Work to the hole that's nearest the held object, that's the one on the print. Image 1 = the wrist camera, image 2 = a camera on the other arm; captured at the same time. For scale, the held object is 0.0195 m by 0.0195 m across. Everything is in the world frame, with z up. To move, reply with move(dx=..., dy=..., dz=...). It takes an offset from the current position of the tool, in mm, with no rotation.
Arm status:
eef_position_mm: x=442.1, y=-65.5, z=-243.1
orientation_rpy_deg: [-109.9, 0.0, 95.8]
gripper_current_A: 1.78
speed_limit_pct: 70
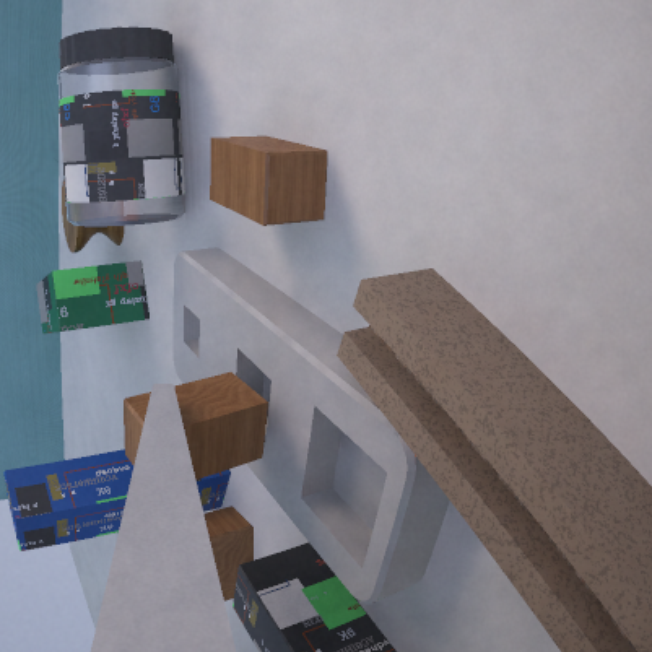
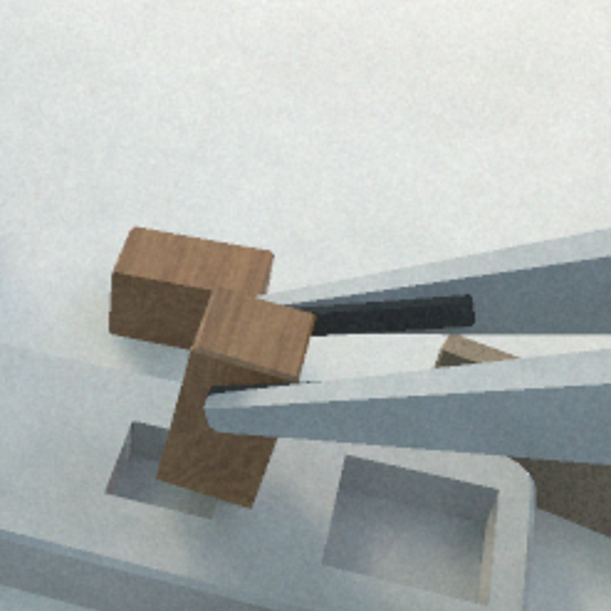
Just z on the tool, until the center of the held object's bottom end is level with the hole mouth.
move(dx=0.0, dy=0.0, dz=-5.2)
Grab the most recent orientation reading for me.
[-109.9, 0.0, 95.8]
